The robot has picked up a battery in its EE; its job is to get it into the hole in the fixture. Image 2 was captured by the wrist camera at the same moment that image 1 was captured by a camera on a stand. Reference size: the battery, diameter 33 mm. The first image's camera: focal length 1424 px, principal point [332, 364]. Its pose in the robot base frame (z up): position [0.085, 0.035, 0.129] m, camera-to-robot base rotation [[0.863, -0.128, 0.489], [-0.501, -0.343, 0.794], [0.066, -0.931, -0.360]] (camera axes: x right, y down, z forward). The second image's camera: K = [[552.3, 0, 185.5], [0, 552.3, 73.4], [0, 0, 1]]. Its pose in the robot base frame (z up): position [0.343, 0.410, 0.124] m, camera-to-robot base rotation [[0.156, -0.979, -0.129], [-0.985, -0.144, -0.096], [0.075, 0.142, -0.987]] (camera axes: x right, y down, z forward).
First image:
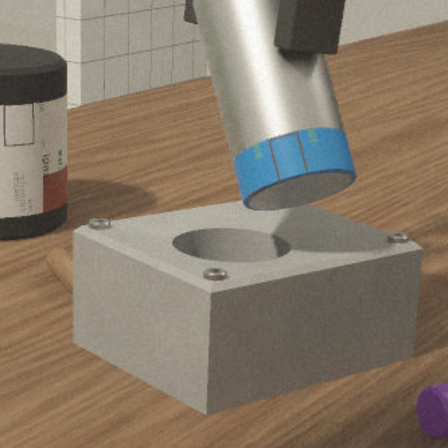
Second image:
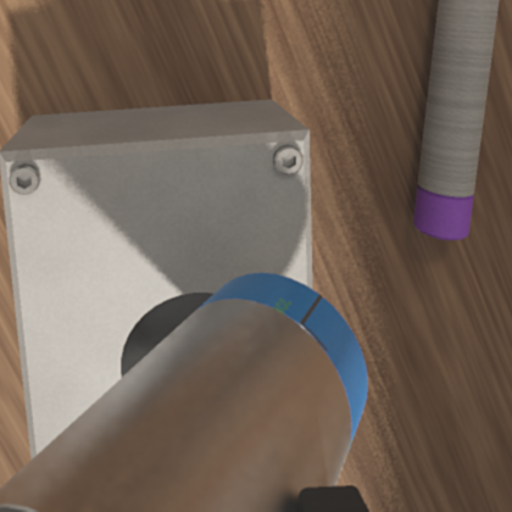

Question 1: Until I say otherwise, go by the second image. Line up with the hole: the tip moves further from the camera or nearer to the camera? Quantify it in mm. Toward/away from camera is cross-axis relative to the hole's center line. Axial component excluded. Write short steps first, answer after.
The second image: tip at [278, 358], hole at [197, 363]
The first image: tip at [300, 191], hole at [231, 244]
Let g be the gap along the axis, d the offset away from the second image's camera, and s the offset to the right in the second image
s ≈ 16.5 mm
In the second image it looks 1.4 mm out along the axis: 0.59 g + 0.8 d - 0.08 s = 1.4
In the first image it looks 15.7 mm out along the axis: 0.96 g - 0.22 d - 0.19 s = 15.7
Solving: g = 17.4 mm, d = -9.5 mm
Answer: 9.5 mm further
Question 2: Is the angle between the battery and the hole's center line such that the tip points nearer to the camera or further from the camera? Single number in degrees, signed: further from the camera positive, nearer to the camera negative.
+13
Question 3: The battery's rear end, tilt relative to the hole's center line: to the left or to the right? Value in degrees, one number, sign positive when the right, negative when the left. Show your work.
Tip at [278, 358]
30 mm back along its center line: [205, 464]
If it were straight, that would be at [331, 500]
The difference has a component of 113.2 px to the left
At about 7.17 px/mm, that's 113.2 / 7.17 = 15.8 mm
Its rear end leans asin(15.8 / 30) = 32° that way, so its tip points to the right
Answer: -32
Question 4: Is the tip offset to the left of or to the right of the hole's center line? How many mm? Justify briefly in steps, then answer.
Tip at [278, 358], hole at [197, 363]
Gap along the axis ≈ 17.5 mm
Pushed straight in, it lands at [259, 306]
Its miss has a component of 74.2 px to the right
Scale that way ≈ 4.51 px/mm
Offset = 74.2 / 4.51 = 16.5 mm
Answer: 16.5 mm right
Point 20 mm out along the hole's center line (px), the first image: [234, 176]
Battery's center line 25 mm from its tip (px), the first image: [279, 108]
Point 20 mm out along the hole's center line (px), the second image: [207, 434]
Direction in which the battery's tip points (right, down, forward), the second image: [0.49, -0.06, 0.87]
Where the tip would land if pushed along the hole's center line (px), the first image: [297, 251]
